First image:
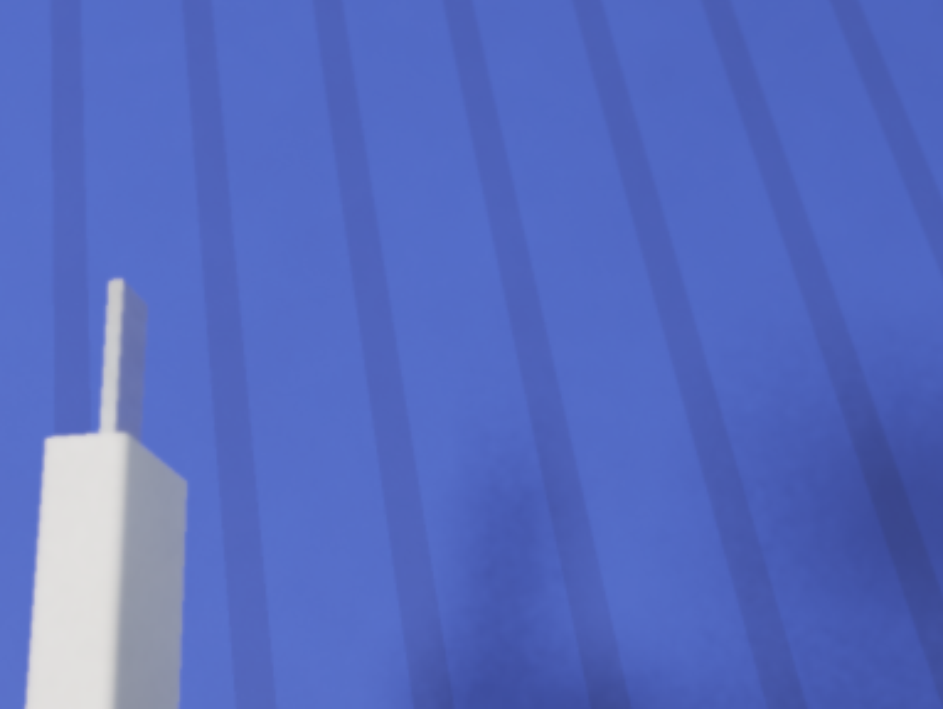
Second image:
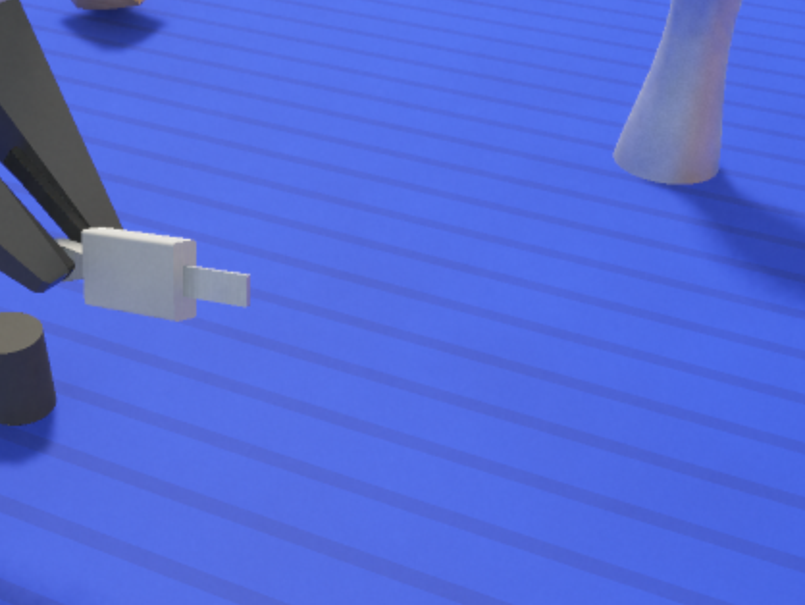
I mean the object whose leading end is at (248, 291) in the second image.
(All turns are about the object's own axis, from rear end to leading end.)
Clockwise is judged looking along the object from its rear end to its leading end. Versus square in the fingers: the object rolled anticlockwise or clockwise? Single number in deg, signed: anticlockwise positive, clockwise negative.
19
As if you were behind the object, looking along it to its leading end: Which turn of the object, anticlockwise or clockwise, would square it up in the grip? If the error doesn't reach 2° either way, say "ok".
Clockwise
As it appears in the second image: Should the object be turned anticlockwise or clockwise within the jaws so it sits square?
Anticlockwise
